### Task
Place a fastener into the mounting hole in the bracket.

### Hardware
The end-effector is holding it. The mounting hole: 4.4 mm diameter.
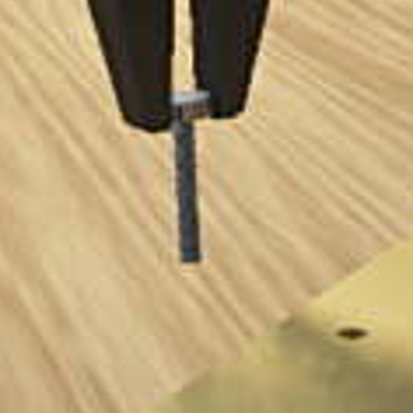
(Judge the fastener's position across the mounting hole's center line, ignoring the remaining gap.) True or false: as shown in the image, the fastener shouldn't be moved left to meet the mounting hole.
True
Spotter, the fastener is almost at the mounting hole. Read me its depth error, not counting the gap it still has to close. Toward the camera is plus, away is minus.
-32.3 mm
